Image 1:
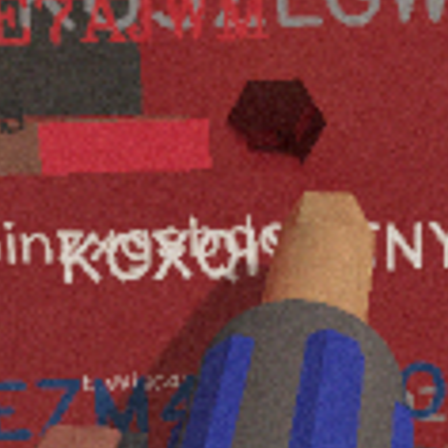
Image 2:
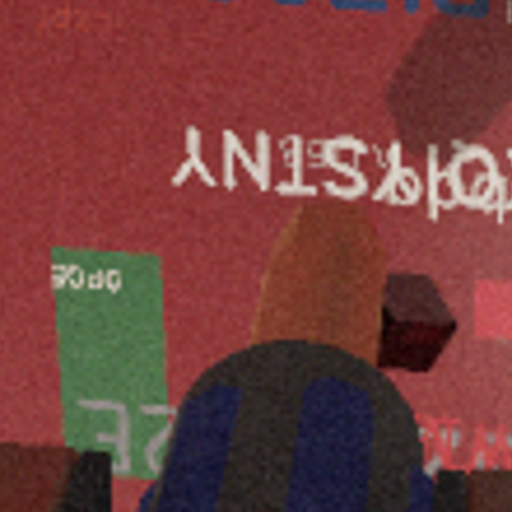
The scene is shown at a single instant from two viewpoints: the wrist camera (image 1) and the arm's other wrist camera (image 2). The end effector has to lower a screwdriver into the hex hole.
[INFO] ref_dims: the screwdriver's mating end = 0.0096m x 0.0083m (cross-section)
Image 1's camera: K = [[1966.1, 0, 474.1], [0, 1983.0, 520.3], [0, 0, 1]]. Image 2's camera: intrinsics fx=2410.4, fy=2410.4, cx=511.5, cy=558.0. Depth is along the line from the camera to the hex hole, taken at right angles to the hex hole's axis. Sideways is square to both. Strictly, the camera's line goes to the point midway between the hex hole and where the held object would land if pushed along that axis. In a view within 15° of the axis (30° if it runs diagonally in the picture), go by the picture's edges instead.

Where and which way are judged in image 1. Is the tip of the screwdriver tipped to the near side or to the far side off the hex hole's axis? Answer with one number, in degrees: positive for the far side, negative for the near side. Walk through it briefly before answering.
Tip at (327, 230)
30 mm back along its center line: (307, 353)
If it were straight, that would be at (361, 359)
The difference has a component of 17.2 px to the near side
At about 10.42 px/mm, that's 17.2 / 10.42 = 1.7 mm
Its rear end leans asin(1.7 / 30) = 3° that way, so its tip points to the far side
So: 3
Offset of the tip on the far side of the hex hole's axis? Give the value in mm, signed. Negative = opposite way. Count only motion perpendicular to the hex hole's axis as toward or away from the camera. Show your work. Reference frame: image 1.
Image 1: tip at (327, 230), hex hole at (275, 124)
Image 2: tip at (330, 247), hex hole at (399, 321)
Let g be the gap along the axis, d the offset away from image 1's camera, and s the offset to the right in image 1
s ≈ 2.5 mm
In image 1 it looks 11.3 mm out along the axis: 0.33 g + 0.94 d - 0.02 s = 11.3
In image 2 it looks -2.8 mm out along the axis: 0.41 g - 0.72 d + 0.55 s = -2.8
Solving: g = 6.8 mm, d = 9.7 mm
So: 9.7
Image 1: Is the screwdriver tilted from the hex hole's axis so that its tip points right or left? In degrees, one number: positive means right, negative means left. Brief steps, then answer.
Tip at (327, 230)
30 mm back along its center line: (307, 353)
If it were straight, that would be at (361, 359)
The difference has a component of 50.7 px left
At about 11.45 px/mm, that's 50.7 / 11.45 = 4.4 mm
Its rear end leans asin(4.4 / 30) = 8° that way, so its tip points right
So: 8
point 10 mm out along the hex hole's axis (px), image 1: (283, 158)
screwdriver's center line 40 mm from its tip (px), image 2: (295, 463)
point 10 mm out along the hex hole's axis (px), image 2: (376, 365)
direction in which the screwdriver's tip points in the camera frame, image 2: [-0.01, -0.48, 0.88]
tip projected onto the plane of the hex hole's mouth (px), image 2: (347, 220)
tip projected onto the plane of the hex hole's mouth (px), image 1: (321, 206)
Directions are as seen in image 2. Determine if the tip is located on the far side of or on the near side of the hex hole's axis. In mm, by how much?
near side, 5.7 mm
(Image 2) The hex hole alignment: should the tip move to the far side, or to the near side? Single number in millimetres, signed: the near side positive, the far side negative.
-5.7
